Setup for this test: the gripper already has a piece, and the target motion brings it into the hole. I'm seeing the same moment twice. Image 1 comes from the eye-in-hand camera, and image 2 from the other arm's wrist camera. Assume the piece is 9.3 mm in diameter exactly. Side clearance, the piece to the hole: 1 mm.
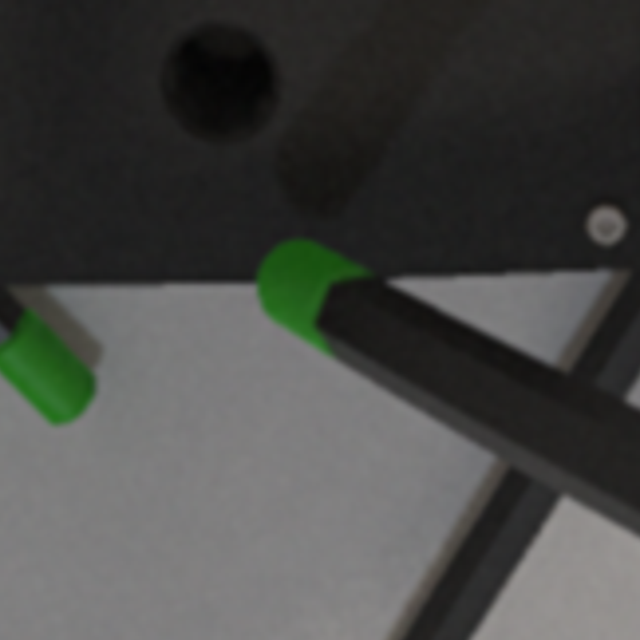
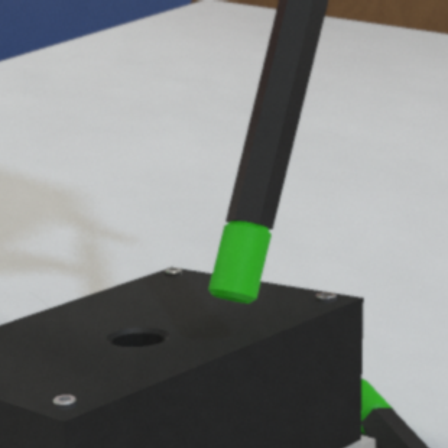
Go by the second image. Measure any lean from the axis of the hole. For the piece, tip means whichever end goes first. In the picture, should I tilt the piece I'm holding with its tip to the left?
No
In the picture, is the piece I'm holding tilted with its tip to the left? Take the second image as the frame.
Yes
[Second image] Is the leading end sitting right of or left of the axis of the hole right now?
Right
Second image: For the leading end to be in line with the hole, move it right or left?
Left
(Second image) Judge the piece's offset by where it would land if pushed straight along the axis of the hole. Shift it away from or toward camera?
Away
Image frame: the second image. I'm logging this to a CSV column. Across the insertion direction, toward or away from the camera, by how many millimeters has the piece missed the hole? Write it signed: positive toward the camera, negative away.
7.4
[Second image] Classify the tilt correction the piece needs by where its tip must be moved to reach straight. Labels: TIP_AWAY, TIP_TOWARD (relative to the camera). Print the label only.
TIP_AWAY
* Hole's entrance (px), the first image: (220, 83)
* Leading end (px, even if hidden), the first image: (293, 282)
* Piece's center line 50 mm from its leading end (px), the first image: (536, 417)
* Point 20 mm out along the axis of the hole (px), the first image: (206, 130)
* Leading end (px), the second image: (231, 299)
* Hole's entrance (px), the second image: (137, 336)
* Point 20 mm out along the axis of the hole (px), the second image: (132, 243)
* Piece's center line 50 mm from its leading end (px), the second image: (291, 48)
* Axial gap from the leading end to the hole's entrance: 9.3 mm
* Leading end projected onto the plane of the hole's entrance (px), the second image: (232, 343)
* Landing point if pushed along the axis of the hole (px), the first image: (296, 254)
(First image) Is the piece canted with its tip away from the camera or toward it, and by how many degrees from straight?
Tip away from the camera, 9°
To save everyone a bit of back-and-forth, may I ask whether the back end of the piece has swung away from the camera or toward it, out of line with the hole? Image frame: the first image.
Toward
